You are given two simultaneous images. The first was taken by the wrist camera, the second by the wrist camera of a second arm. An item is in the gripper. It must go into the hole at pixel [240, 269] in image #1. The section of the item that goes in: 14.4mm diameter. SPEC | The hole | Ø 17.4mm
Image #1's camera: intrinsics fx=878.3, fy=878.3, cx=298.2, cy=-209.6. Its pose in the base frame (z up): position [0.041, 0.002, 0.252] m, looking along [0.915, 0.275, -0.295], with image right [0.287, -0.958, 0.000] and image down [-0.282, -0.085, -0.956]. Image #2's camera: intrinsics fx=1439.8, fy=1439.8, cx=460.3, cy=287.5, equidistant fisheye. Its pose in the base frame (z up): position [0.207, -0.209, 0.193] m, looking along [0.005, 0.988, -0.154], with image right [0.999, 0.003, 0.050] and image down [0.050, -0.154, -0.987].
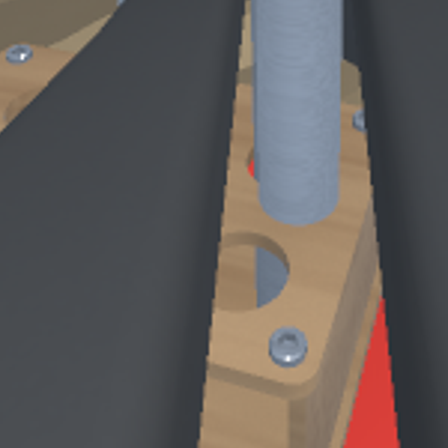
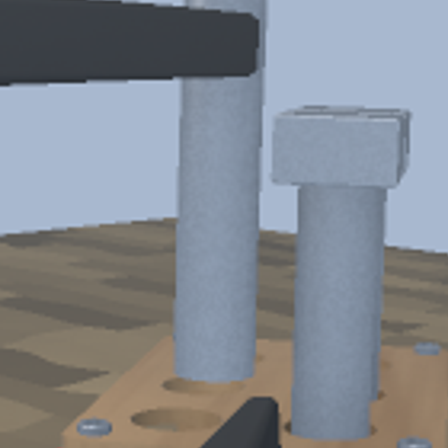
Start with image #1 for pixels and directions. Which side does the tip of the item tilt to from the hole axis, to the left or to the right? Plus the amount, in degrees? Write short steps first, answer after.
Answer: Tip at (298, 194)
30 mm back along its center line: (298, 48)
If it were straight, that would be at (298, 48)
The difference has a component of 0.0 px to the left
At about 5.91 px/mm, that's 0.0 / 5.91 = 0.0 mm
Its back end leans asin(0.0 / 30) = 0° that way
Final answer: 0°
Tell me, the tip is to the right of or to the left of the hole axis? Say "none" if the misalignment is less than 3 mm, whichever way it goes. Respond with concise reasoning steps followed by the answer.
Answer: Tip at (298, 194), hole at (240, 269)
Gap along the axis ≈ 11.1 mm
Pushed straight in, it lands at (298, 244)
Its miss has a component of 58.6 px to the right
Scale that way ≈ 5.57 px/mm
Offset = 58.6 / 5.57 = 10.5 mm
Final answer: right
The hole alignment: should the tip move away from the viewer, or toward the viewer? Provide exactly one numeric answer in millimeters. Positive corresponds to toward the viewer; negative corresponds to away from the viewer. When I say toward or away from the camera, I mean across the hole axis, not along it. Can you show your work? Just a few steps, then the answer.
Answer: Image #1: tip at (298, 194), hole at (240, 269)
Image #2: tip at (214, 372), hole at (176, 419)
Let g be the gap along the axis, d the offset away from image #1's camera, and s the offset to the right in image #1
s ≈ 10.5 mm
In image #1 it looks 11.2 mm out along the axis: 0.7 g + 0.71 d - 0.03 s = 11.2
In image #2 it looks 6.7 mm across the axis (right is positive): 0.99 d + 0.14 s = 6.7
Solving: g = 11.1 mm, d = 5.3 mm
Final answer: 5.3
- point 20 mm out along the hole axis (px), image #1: (238, 176)
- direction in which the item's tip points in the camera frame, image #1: [0.00, 0.96, 0.29]
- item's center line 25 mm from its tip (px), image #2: (217, 233)
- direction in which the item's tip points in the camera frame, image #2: [-0.05, 0.99, 0.15]
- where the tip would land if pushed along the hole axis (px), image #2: (213, 433)
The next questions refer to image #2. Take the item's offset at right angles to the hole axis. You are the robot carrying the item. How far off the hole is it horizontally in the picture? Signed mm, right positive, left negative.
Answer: +6.8 mm
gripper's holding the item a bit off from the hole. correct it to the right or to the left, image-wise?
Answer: to the left
